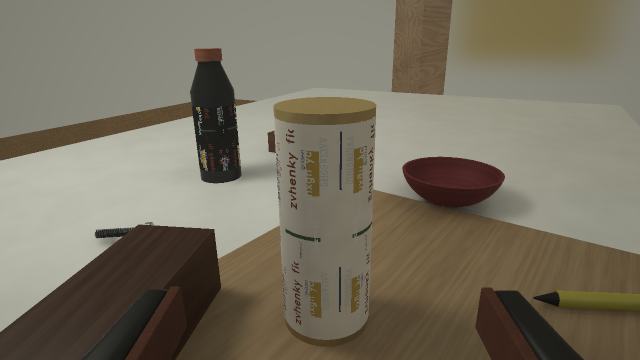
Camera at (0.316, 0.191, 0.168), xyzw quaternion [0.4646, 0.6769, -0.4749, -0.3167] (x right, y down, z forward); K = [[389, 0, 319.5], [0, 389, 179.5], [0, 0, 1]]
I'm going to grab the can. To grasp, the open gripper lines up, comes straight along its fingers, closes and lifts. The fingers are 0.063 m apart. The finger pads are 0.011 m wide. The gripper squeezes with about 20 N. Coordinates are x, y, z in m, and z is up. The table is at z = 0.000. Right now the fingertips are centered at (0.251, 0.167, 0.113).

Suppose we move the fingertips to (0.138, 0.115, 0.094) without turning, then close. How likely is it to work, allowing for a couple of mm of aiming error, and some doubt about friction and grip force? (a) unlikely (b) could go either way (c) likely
b

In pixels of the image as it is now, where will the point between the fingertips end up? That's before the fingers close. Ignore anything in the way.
(312, 183)
